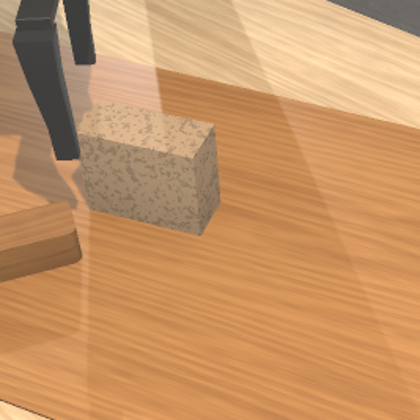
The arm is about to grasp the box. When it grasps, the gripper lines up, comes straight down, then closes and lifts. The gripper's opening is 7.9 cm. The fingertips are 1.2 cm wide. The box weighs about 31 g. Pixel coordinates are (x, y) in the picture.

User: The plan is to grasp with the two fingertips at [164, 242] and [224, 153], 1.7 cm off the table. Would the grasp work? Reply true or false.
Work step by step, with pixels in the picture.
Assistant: Way in: clear.
The fingers overlap it by 4.1 cm from their tips.
Width at the pads: 2.9 cm
Once gripped, the pads press on it head-on.
Weight: about 31 g
Center of mass: [149, 168], 2.8 cm horizontally from the middle of where it's gripped
The pads can hold that.
Answer: true
